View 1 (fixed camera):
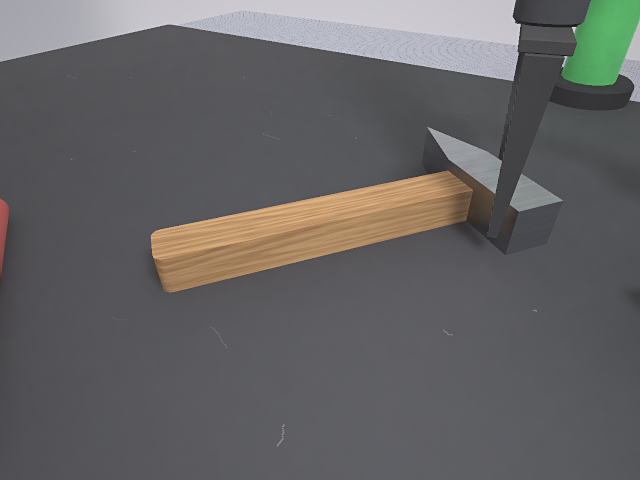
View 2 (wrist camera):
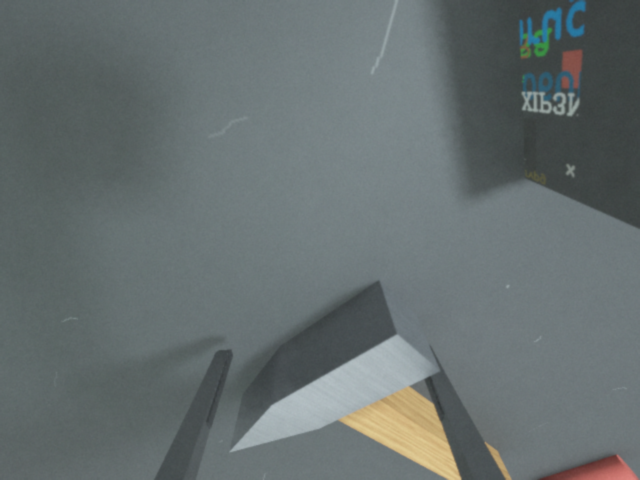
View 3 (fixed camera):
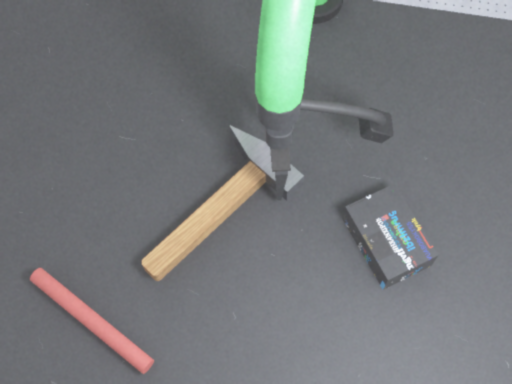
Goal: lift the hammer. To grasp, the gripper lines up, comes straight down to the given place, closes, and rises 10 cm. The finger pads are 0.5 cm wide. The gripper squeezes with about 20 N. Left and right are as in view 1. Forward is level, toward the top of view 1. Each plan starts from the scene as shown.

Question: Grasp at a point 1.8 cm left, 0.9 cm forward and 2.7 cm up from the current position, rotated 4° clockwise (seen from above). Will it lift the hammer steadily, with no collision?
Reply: No

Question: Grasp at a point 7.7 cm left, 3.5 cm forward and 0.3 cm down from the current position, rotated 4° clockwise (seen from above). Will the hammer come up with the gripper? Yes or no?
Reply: No

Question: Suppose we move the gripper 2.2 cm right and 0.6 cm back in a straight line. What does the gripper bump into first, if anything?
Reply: The hammer
